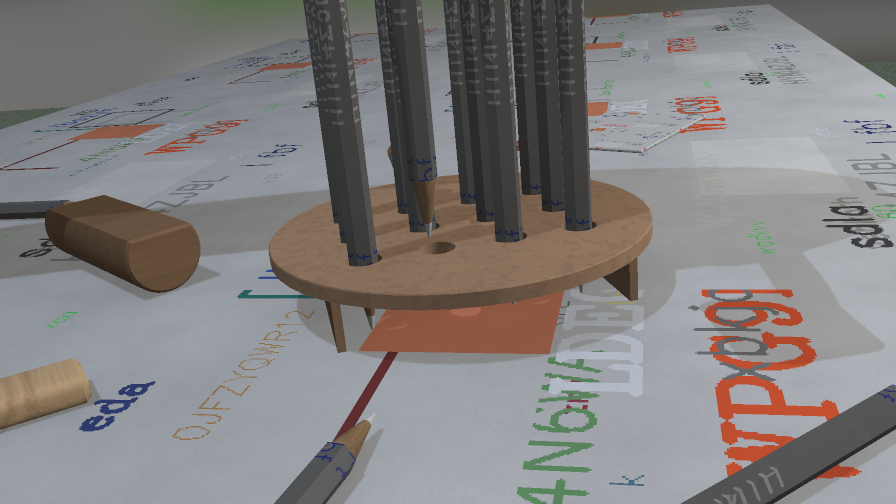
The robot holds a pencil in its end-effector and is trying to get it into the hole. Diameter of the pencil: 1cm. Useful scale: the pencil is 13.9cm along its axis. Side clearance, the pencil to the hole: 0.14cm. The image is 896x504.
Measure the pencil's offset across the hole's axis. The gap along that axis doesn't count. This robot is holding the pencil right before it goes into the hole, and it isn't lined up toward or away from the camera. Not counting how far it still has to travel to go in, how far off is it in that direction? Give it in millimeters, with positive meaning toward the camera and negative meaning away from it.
-5.0 mm
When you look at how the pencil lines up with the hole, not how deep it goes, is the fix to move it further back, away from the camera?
No
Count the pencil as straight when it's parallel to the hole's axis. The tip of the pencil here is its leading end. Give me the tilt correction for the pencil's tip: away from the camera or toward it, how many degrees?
Toward the camera, 2°
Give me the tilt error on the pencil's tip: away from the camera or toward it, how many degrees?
Away from the camera, 2°
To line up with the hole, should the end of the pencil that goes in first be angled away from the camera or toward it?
toward
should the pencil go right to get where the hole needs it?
yes
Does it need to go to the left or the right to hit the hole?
right
